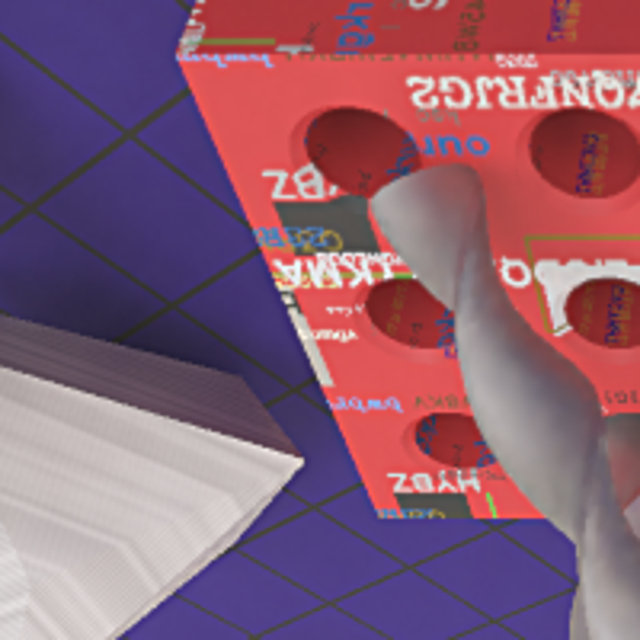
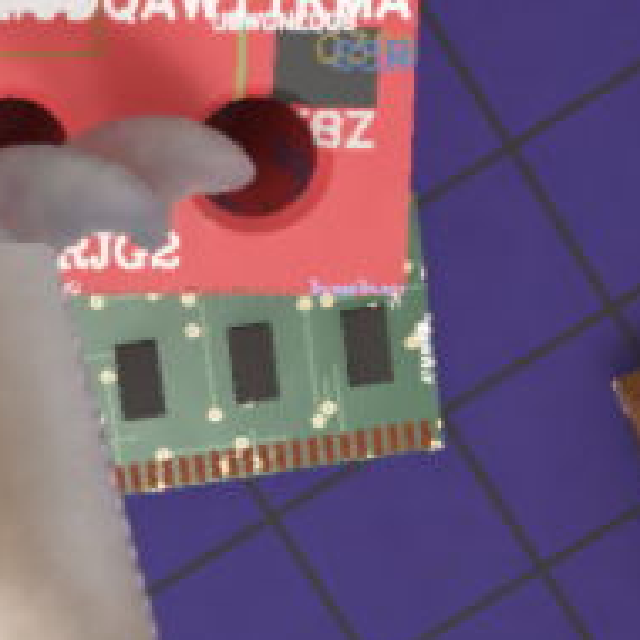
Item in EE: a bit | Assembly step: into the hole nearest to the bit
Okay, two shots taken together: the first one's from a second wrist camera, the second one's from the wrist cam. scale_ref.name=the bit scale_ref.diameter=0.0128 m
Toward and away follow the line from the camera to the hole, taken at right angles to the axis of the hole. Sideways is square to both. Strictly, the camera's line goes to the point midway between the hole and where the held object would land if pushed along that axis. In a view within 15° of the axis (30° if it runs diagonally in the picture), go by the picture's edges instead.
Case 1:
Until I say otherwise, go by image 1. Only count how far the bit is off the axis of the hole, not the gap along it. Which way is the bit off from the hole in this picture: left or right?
right
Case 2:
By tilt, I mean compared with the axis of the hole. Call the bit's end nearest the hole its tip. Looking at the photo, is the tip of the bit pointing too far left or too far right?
It's pointing too far left.
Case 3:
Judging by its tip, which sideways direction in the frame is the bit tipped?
Left
